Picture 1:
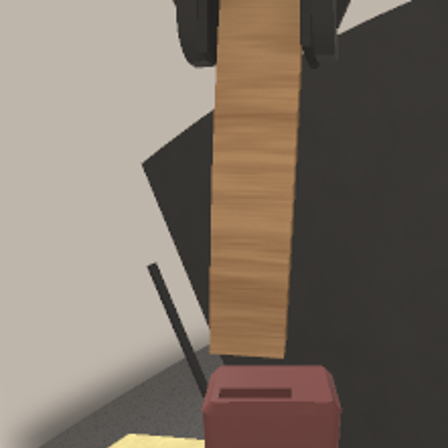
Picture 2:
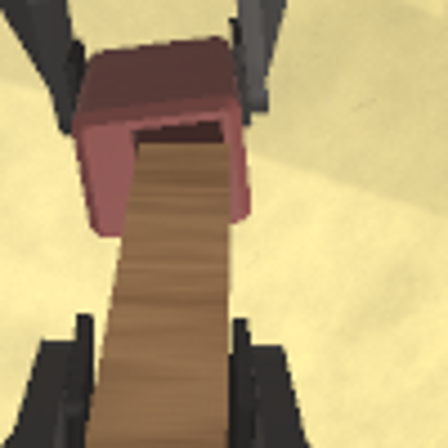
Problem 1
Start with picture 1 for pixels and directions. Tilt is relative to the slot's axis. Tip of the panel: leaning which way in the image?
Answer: Left
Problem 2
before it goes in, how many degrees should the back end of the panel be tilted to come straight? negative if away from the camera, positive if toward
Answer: +2.1°
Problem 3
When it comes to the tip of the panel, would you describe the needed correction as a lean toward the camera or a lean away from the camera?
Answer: Away
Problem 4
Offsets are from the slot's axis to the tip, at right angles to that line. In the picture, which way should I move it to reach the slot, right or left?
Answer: right
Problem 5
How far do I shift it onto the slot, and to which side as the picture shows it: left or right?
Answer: 1.6 mm to the right
